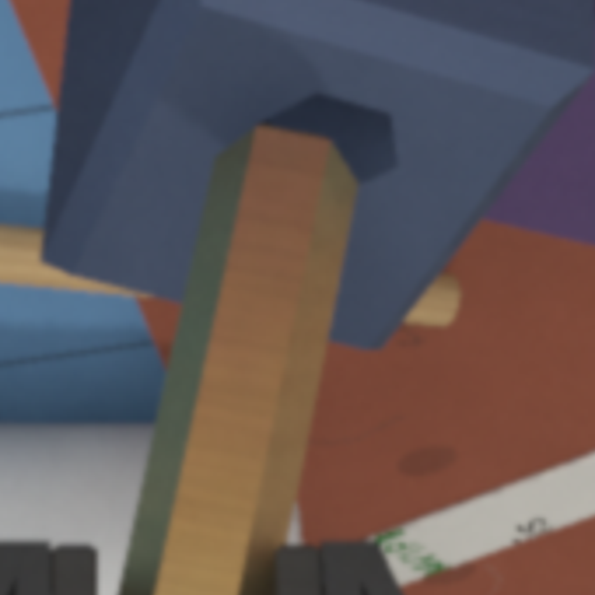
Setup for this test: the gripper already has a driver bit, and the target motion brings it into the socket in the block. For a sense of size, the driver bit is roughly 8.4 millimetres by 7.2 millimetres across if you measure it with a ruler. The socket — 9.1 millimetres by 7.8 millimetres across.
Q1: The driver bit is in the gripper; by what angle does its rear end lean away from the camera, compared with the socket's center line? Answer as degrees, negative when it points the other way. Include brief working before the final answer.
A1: If it were straight, the driver bit would be seen about 50° from end-on
It's seen about 56° from end-on
Its rear end leans 56 - 50 = 6° away from the camera, so its tip points towards the camera
Answer: 6
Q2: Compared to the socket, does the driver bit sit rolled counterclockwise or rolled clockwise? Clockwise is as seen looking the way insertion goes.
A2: Counterclockwise
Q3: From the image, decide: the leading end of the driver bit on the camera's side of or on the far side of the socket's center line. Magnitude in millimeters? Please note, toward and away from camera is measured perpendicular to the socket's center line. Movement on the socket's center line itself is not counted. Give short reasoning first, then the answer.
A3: Tip at (288, 163), socket at (326, 146)
Gap along the axis ≈ 2.5 mm
Pushed straight in, it lands at (290, 128)
Its miss has a component of 17.0 px towards the camera
Scale that way ≈ 11.77 px/mm
Offset = 17.0 / 11.77 = 1.4 mm
Answer: Camera's side, 1.4 mm
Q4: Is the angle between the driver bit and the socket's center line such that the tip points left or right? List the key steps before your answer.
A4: Tip at (288, 163)
20 mm back along its center line: (222, 475)
If it were straight, that would be at (269, 464)
The difference has a component of 47.6 px left
At about 18.56 px/mm, that's 47.6 / 18.56 = 2.6 mm
Its rear end leans asin(2.6 / 20) = 7° that way, so its tip points right
Answer: Right
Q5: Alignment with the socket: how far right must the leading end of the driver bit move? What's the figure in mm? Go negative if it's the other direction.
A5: 2.2
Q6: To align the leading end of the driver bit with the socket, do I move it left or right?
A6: Right
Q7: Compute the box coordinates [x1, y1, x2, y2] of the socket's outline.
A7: [255, 95, 397, 194]
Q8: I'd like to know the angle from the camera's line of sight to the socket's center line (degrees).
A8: 50 deg
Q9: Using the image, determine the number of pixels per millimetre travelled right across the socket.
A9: 17.3
